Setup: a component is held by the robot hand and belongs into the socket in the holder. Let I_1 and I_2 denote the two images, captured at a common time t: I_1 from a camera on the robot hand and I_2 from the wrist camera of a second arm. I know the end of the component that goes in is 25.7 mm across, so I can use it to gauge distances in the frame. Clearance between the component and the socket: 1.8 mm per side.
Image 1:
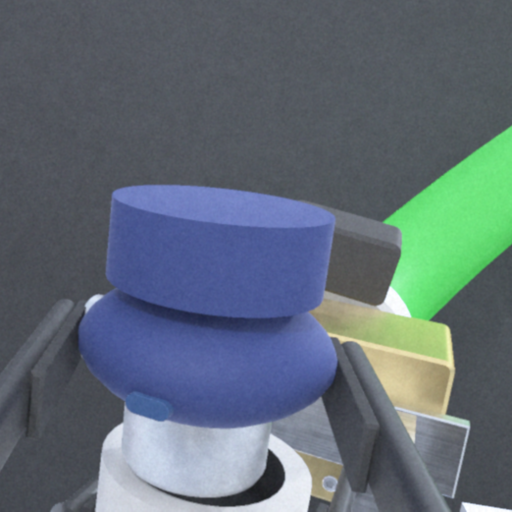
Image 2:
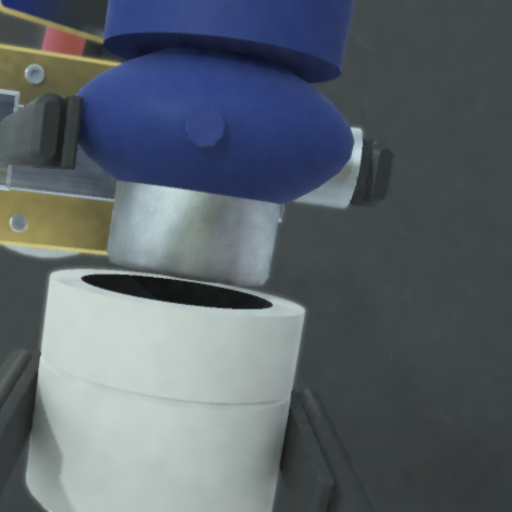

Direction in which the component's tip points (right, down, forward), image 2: [-0.14, 0.98, 0.14]
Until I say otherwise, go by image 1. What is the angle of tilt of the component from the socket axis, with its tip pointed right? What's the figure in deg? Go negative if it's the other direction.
1
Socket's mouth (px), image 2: (176, 290)
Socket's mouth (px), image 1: (205, 459)
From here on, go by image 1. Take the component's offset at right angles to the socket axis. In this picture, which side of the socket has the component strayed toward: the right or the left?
It has strayed toward the left.
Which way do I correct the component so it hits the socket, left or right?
right
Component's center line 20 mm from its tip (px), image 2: (206, 144)
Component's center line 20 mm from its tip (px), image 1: (204, 352)
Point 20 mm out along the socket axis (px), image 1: (220, 359)
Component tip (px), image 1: (192, 457)
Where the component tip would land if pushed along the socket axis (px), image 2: (183, 287)
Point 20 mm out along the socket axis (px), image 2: (194, 158)
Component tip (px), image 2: (185, 271)
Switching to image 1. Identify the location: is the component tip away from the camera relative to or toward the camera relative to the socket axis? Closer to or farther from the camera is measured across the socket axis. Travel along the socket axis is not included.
Toward
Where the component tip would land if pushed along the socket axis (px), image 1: (190, 470)
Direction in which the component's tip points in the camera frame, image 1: [-0.09, 0.97, 0.23]
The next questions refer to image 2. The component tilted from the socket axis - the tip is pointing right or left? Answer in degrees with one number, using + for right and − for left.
-1
